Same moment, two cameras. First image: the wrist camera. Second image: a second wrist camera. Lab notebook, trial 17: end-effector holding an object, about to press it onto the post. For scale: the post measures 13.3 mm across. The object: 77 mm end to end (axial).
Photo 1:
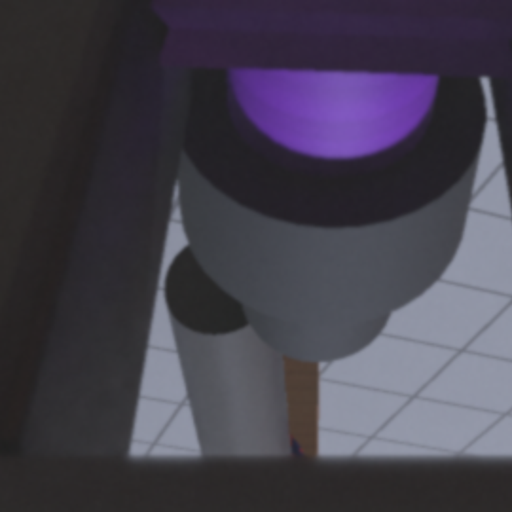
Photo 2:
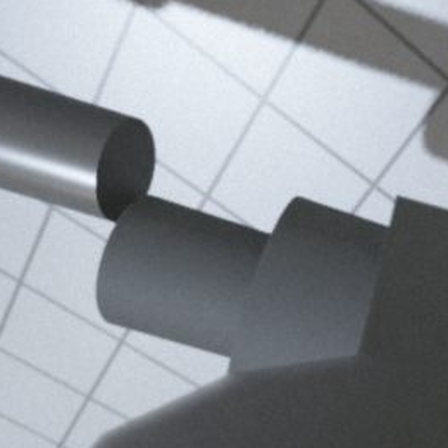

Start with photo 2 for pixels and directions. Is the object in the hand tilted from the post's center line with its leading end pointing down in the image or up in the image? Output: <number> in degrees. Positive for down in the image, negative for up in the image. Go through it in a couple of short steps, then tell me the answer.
Leading end at (131, 259)
20 mm back along its center line: (280, 304)
If it were straight, that would be at (279, 302)
The difference has a component of 2.8 px down in the image
At about 7.25 px/mm, that's 2.8 / 7.25 = 0.4 mm
Its rear end leans asin(0.4 / 20) = 1° that way, so its leading end points up in the image
=> -1
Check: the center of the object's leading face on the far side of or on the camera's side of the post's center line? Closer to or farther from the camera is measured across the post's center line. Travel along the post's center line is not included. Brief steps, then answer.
Photo 2: leading end at (131, 259), post at (128, 171)
Photo 1: leading end at (317, 289), post at (219, 281)
Let g be the gap along the axis, d the offset away from photo 2's camera, and s the offset downward in photo 2
s ≈ 10.7 mm
In photo 2 it looks 2.8 mm out along the axis: 0.89 g + 0.45 d - 0.03 s = 2.8
In photo 1 it looks 11.0 mm across the axis (right is positive): 0.73 d + 0.69 s = 11.0
Solving: g = 1.0 mm, d = 5.0 mm
=> Far side
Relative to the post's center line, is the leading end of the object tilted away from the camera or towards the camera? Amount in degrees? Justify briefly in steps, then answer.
If it were straight, the object would be seen about 65° from end-on
It's seen about 69° from end-on
Its rear end leans 69 - 65 = 4° away from the camera, so its leading end points towards the camera
=> Towards, 4°
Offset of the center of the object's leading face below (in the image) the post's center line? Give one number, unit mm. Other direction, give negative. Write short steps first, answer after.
Leading end at (131, 259), post at (128, 171)
Gap along the axis ≈ 1.0 mm
Pushed straight on, it lands at (124, 257)
Its miss has a component of 83.0 px down in the image
Scale that way ≈ 7.77 px/mm
Offset = 83.0 / 7.77 = 10.7 mm
=> 10.7
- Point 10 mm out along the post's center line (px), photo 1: (212, 234)
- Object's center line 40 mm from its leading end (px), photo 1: (333, 44)
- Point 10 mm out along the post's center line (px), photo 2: (208, 195)
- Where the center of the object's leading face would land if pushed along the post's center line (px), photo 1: (317, 293)
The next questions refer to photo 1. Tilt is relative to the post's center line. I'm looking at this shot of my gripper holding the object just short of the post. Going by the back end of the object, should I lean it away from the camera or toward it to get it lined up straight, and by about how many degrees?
Toward the camera, 2°
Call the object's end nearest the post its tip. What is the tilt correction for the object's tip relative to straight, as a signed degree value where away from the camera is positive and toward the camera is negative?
+2°
